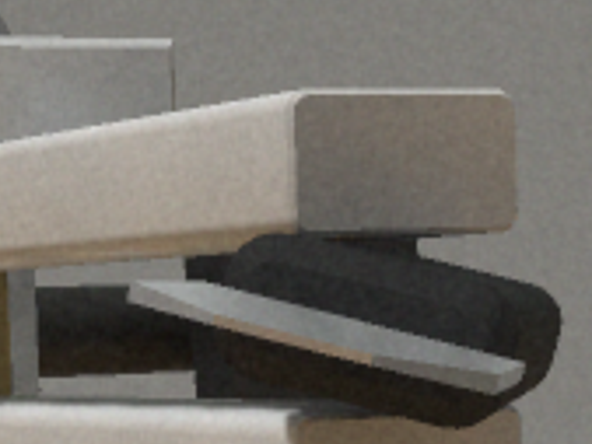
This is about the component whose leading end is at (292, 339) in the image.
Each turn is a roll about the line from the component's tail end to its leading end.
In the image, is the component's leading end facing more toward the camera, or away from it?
toward
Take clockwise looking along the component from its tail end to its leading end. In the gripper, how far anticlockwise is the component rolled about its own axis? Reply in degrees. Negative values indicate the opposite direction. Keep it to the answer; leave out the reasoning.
16
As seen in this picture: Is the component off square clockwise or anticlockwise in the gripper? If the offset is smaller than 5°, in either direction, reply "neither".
clockwise
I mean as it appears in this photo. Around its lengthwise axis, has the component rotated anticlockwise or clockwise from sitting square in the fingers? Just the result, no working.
clockwise
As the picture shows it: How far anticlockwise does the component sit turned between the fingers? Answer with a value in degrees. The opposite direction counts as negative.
-16
